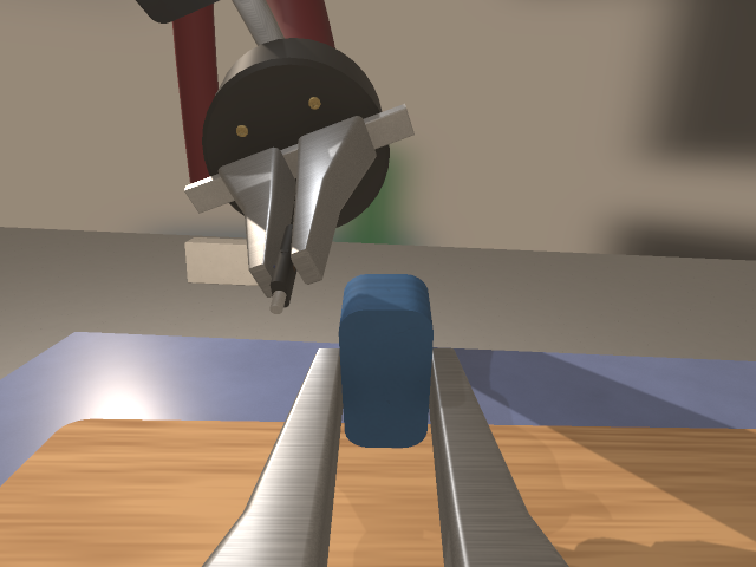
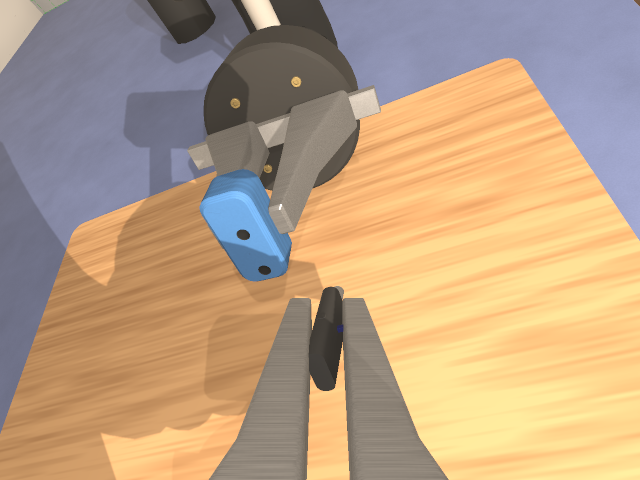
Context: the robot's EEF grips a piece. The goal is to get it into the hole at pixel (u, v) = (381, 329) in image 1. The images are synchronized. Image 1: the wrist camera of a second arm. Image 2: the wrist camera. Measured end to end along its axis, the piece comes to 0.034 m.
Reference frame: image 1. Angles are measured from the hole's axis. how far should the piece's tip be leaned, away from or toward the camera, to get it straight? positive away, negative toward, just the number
-13°
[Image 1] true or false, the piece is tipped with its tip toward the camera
false
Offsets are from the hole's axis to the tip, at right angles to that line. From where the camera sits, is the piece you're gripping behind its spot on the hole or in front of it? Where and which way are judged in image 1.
Behind
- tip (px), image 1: (276, 310)
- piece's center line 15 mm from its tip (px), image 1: (284, 275)
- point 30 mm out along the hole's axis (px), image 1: (382, 267)
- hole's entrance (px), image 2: (243, 234)
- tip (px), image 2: (337, 291)
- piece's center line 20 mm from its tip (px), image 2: (328, 333)
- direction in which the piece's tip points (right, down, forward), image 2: [0.15, -0.47, 0.87]
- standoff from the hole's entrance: 25.2 mm
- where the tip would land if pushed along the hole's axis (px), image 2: (339, 239)
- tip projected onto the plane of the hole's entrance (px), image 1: (257, 365)
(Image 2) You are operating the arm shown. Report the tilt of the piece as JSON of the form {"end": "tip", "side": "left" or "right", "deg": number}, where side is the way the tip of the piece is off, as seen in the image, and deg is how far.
{"end": "tip", "side": "right", "deg": 8}
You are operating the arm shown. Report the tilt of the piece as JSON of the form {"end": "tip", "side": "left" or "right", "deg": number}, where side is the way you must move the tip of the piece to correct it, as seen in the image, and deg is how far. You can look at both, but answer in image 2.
{"end": "tip", "side": "left", "deg": 8}
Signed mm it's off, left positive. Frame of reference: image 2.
-33.4 mm
